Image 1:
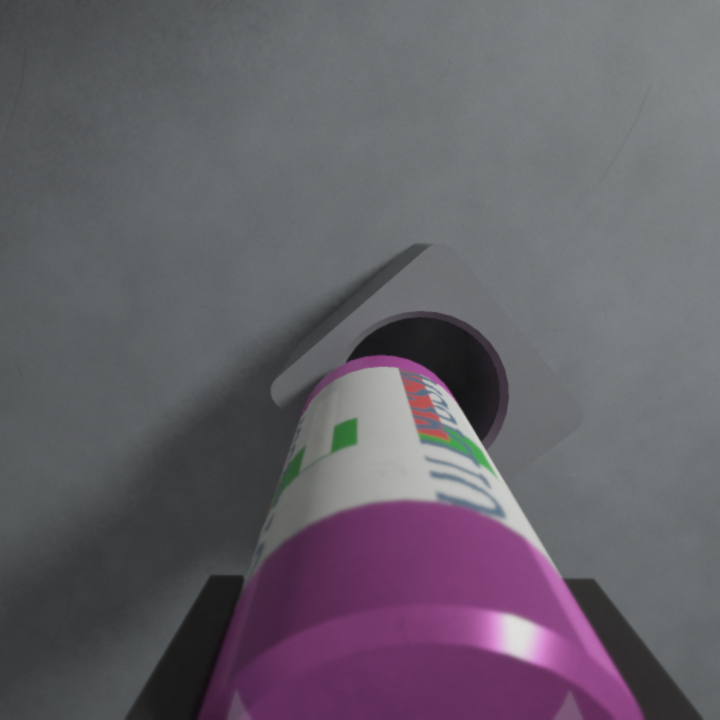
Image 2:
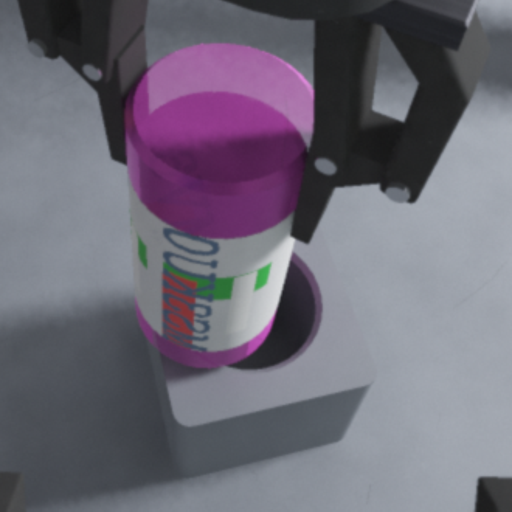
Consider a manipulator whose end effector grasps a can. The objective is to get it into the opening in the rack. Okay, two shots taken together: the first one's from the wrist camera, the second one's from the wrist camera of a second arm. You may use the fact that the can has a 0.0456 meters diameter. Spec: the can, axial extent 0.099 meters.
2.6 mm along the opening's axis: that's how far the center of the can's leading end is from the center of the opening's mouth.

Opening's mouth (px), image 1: (419, 399)
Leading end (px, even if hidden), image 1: (380, 431)
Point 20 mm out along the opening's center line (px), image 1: (426, 424)
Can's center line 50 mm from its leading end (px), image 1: (390, 530)
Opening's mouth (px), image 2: (246, 299)
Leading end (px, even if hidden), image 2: (204, 303)
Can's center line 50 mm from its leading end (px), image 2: (212, 222)
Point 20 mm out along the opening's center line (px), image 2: (250, 270)
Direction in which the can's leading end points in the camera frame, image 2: [-0.03, 0.62, 0.79]
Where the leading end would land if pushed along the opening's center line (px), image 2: (204, 306)
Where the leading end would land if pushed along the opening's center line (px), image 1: (380, 428)

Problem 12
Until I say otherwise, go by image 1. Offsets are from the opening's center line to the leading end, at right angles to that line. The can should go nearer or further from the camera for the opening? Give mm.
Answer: Nearer, 6.7 mm.

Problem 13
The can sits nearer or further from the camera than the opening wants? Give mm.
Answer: Further, 6.7 mm.

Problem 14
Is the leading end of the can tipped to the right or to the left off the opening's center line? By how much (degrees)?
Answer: Left, 1.1 degrees

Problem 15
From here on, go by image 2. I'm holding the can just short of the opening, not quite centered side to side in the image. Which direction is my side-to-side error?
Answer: Leftward.

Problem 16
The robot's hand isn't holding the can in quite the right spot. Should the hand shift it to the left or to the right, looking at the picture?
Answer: It should shift it to the right.

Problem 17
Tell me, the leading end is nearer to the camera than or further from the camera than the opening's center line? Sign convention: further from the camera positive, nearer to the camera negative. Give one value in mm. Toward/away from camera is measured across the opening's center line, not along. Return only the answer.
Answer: -4.4
